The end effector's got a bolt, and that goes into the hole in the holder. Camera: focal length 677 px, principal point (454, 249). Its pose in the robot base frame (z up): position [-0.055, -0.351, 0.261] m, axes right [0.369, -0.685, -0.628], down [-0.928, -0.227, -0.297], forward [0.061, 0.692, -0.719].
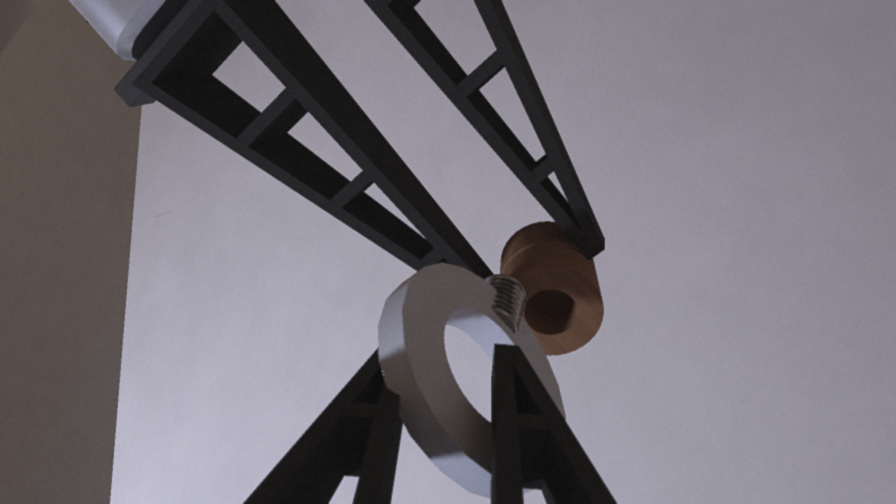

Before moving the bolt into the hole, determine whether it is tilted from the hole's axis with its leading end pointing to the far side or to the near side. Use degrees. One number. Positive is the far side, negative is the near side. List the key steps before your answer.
Leading end at (502, 293)
30 mm back along its center line: (474, 387)
If it were straight, that would be at (499, 383)
The difference has a component of 4.6 px to the far side
At about 4.8 px/mm, that's 4.6 / 4.8 = 1.0 mm
Its tail end leans asin(1.0 / 30) = 2° that way, so its leading end points to the near side
Answer: -2

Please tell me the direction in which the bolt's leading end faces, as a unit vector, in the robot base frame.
[0.57, 0.55, -0.61]

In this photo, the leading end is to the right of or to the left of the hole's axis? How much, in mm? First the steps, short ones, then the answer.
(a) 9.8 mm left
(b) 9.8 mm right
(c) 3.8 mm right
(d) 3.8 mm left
Leading end at (502, 293), hole at (550, 312)
Gap along the axis ≈ 0.8 mm
Pushed straight in, it lands at (502, 291)
Its miss has a component of 47.4 px left
Scale that way ≈ 4.82 px/mm
Offset = 47.4 / 4.82 = 9.8 mm
Answer: a

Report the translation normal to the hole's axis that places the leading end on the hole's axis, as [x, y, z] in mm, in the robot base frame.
[-0.4, -7.0, -8.7]

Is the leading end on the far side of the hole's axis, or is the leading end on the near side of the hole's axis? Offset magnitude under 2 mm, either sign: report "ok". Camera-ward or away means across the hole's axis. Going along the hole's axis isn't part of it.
near side

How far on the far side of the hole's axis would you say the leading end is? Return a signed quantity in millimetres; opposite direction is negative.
-5.4

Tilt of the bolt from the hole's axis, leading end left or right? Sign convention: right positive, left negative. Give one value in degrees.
8

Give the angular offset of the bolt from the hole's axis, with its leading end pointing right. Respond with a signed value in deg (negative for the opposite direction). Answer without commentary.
8
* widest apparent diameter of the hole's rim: 54 px
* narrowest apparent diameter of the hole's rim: 45 px
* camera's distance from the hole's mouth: 14.4 cm
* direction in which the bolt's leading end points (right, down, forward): [0.22, -0.48, 0.85]
